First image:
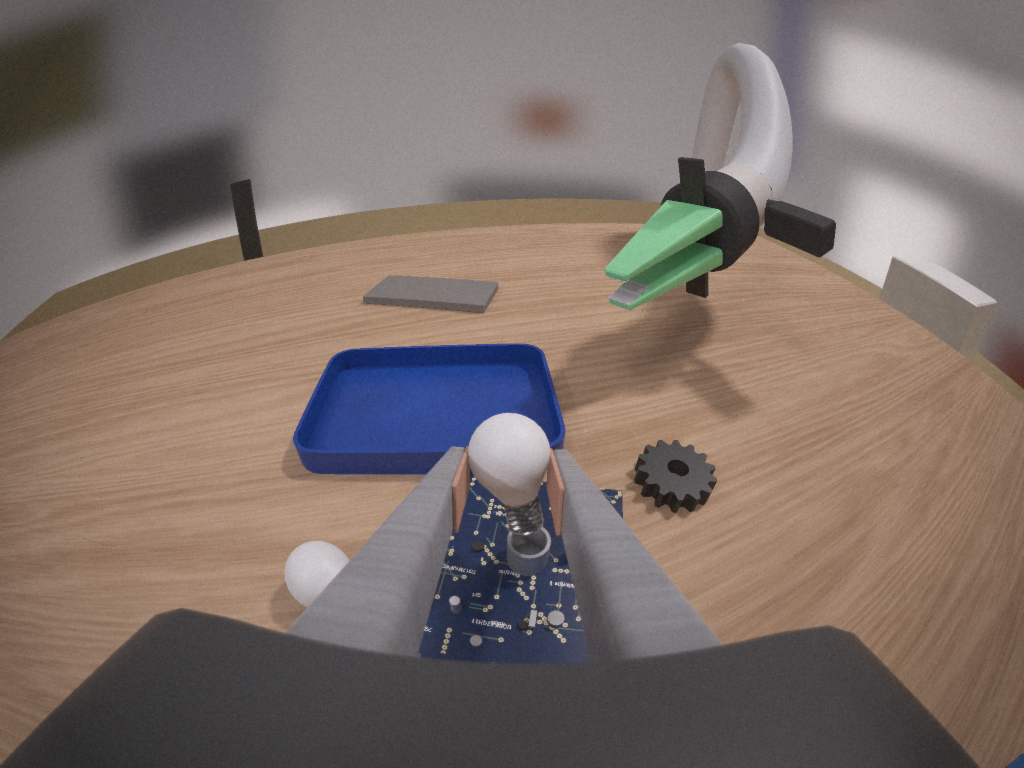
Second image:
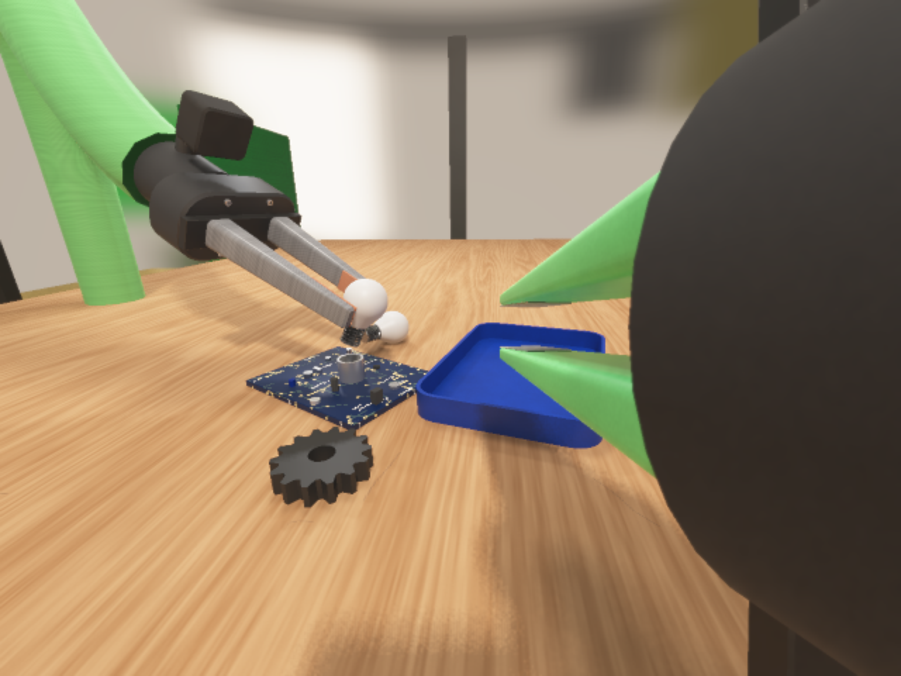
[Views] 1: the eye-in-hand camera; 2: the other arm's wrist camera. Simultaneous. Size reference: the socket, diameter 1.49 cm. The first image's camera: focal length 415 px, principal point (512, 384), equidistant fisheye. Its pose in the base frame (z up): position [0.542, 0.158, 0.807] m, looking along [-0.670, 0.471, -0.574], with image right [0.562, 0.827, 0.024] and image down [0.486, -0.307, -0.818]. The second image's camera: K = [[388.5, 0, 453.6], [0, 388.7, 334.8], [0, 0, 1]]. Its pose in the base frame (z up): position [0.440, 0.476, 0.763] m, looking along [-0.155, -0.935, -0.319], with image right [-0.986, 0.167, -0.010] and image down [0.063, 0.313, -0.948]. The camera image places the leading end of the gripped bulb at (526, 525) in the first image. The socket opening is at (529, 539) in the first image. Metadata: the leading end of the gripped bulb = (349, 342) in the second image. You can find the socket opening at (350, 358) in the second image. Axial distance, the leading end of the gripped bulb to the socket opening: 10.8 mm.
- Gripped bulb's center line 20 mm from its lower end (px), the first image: (515, 481)
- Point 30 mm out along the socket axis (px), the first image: (533, 493)
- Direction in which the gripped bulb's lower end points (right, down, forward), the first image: [0.21, 0.95, 0.24]
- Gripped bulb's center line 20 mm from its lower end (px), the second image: (359, 316)
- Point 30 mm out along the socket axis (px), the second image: (345, 316)
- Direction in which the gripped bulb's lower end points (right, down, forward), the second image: [-0.41, 0.89, 0.23]
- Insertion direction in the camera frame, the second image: [0.01, 0.95, 0.32]
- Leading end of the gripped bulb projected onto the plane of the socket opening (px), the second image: (351, 357)
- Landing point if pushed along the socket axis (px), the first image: (525, 541)

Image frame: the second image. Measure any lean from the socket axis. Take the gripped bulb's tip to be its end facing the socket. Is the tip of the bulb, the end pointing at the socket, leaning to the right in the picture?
No

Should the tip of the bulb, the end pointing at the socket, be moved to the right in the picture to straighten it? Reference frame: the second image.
Yes

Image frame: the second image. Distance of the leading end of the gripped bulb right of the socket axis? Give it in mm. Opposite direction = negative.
1
